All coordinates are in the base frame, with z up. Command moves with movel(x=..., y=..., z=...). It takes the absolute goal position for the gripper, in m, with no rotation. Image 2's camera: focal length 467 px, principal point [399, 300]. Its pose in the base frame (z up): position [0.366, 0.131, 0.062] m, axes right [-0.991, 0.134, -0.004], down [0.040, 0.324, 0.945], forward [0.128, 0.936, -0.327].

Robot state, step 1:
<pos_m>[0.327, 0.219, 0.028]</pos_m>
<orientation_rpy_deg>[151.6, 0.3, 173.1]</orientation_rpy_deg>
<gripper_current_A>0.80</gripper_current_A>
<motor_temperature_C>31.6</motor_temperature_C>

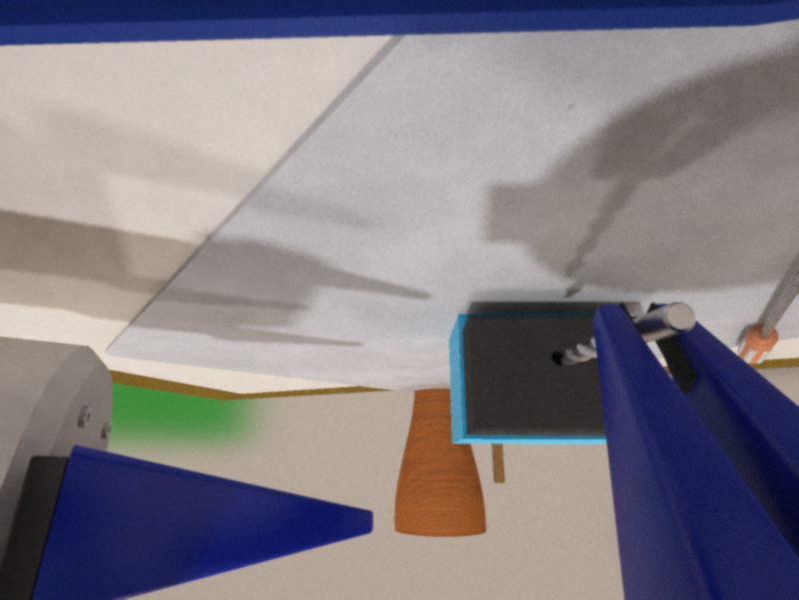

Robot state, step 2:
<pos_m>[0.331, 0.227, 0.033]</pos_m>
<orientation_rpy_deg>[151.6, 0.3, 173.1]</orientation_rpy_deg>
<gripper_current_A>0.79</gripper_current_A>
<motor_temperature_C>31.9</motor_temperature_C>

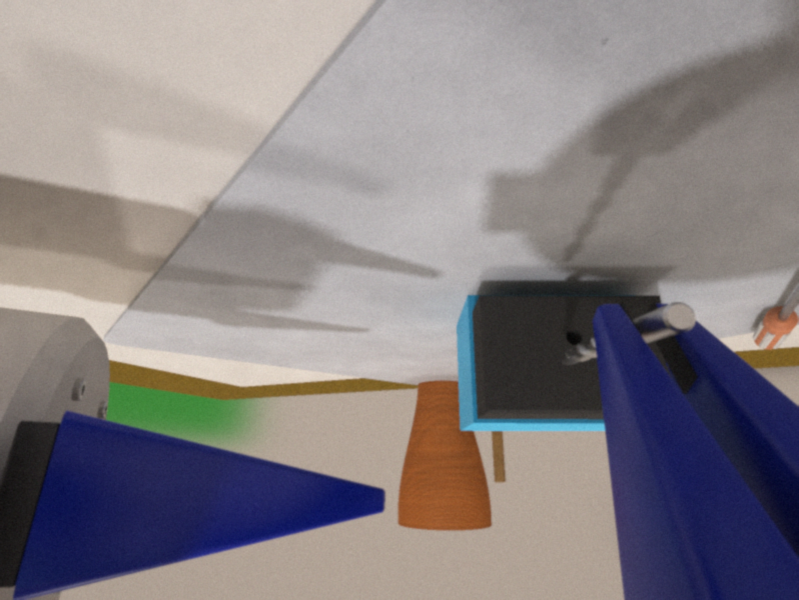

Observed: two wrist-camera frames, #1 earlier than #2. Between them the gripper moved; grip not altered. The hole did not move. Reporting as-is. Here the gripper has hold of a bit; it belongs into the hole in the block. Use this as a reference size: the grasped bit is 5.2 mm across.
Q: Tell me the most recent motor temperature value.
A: 31.9 C
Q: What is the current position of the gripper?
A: [0.331, 0.227, 0.033]
